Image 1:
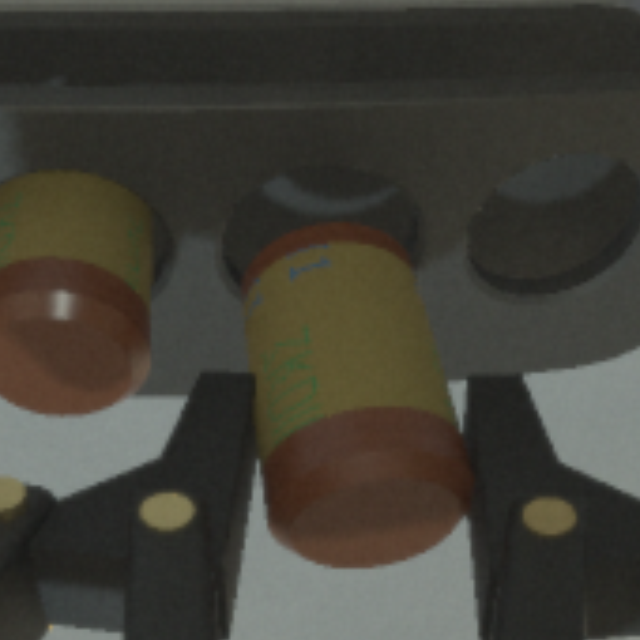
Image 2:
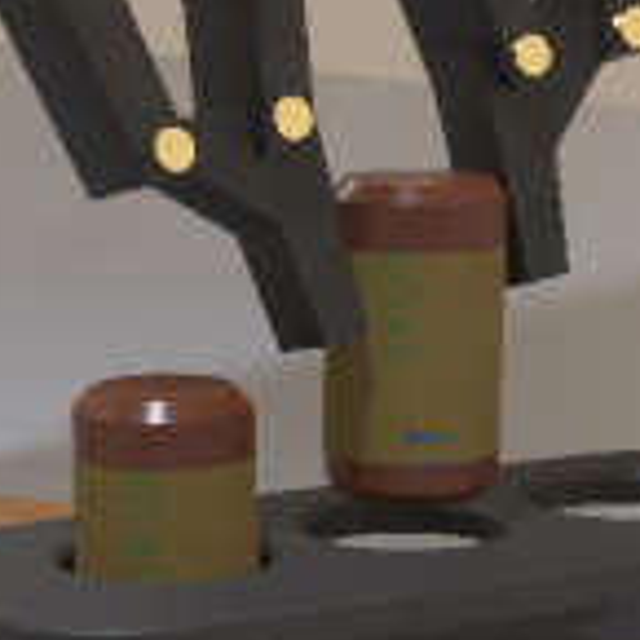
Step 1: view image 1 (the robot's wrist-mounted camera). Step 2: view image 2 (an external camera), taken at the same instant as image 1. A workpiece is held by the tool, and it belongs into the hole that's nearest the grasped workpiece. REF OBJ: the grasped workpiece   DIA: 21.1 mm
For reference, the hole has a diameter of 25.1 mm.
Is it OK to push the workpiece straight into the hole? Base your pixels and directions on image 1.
Yes. It's lined up and straight, so push it straight in.
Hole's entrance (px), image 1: (321, 249)
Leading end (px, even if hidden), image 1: (325, 275)
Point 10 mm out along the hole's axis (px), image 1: (332, 304)
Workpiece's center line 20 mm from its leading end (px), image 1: (350, 398)
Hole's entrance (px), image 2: (405, 521)
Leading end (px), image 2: (410, 491)
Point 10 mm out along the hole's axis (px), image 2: (406, 440)
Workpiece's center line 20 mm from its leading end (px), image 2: (413, 325)
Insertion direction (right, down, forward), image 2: [0.01, 0.94, 0.34]
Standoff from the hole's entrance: 3.9 mm
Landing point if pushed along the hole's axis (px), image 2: (409, 523)
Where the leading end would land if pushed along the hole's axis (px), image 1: (321, 254)
